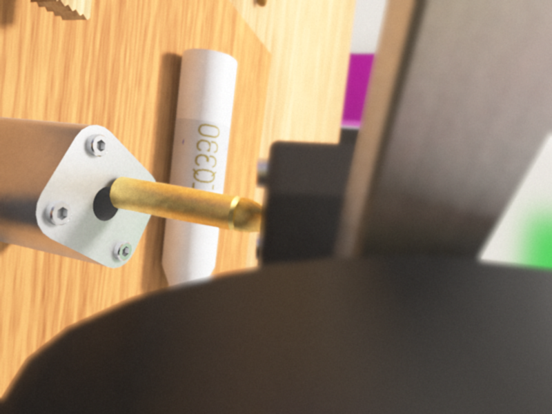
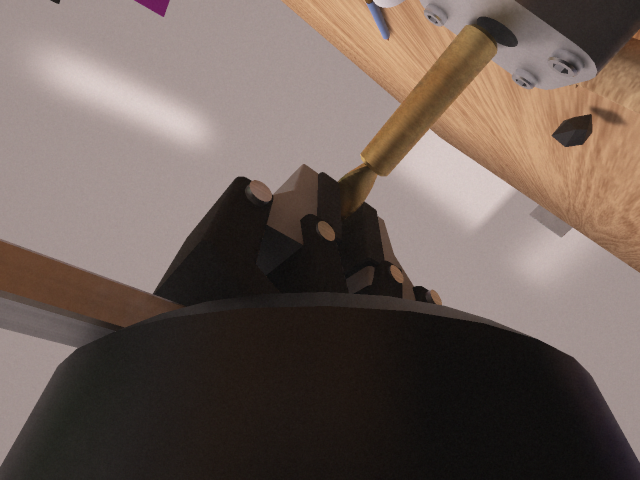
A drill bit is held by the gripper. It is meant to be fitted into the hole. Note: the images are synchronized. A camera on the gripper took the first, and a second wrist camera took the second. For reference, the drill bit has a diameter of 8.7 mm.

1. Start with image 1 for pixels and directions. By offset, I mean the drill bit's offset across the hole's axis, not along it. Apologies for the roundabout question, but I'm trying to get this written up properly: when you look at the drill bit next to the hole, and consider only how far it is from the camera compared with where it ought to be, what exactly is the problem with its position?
It's too far from the camera

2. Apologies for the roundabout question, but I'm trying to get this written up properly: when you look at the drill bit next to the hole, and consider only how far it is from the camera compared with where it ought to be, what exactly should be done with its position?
Move it closer to the camera

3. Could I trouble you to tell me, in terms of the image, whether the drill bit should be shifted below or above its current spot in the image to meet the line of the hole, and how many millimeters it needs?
Below, 3.6 mm

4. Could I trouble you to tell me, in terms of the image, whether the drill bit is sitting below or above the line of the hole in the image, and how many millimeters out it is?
Above, 3.6 mm

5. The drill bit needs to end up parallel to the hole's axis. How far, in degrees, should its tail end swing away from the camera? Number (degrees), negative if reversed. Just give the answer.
-5

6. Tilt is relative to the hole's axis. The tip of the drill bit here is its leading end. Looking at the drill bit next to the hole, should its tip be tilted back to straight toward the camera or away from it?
Its tip should be tilted back away from the camera.

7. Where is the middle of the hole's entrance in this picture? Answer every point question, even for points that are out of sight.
(106, 203)

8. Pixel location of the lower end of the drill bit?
(118, 191)

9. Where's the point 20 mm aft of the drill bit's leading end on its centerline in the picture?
(185, 204)

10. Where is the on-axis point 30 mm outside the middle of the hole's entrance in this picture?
(208, 221)

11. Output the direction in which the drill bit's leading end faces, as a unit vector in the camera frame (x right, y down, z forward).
[-0.96, -0.17, 0.22]

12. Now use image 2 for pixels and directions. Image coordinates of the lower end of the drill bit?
(483, 36)

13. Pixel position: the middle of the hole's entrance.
(496, 32)

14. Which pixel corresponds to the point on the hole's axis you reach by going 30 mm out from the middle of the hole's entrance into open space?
(397, 163)

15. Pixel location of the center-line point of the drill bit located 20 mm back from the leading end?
(413, 118)

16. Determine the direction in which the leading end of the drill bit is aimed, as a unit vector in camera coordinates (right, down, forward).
[0.60, -0.69, -0.40]

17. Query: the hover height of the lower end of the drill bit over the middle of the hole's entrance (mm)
0.4

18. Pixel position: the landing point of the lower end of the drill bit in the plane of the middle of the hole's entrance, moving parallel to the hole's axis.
(485, 34)

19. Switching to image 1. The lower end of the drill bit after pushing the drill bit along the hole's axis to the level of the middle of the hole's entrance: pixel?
(117, 191)

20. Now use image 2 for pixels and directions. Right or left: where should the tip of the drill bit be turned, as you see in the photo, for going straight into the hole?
left

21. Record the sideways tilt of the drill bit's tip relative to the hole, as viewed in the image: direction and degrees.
Right, 5°
